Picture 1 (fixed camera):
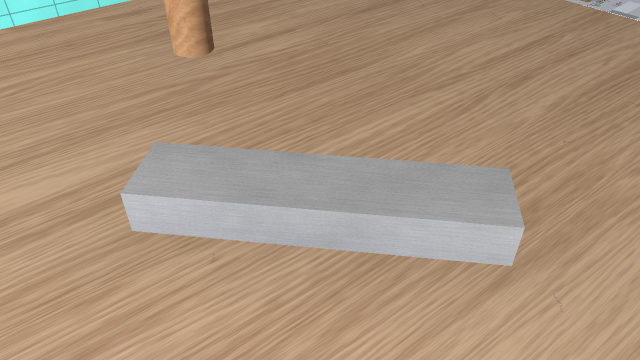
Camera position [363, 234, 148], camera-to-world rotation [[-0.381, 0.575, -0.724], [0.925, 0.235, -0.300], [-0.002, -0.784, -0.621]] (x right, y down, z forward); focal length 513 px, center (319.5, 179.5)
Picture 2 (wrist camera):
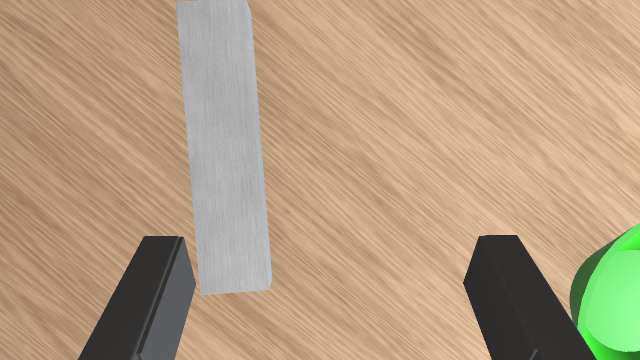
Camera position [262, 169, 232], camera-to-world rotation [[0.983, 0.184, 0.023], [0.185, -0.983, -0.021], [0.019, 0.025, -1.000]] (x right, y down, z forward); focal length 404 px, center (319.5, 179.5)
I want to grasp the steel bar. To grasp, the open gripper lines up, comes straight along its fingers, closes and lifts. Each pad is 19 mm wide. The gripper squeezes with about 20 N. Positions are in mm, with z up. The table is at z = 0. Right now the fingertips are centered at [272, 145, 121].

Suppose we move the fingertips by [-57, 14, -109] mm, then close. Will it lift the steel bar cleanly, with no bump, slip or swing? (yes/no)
yes

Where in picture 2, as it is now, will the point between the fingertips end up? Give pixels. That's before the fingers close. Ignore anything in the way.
[222, 171]

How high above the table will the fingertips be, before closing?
12 mm

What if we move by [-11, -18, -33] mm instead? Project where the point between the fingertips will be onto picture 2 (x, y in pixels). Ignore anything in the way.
[287, 283]

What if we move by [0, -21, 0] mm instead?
[317, 334]

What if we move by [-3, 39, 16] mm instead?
[350, 110]
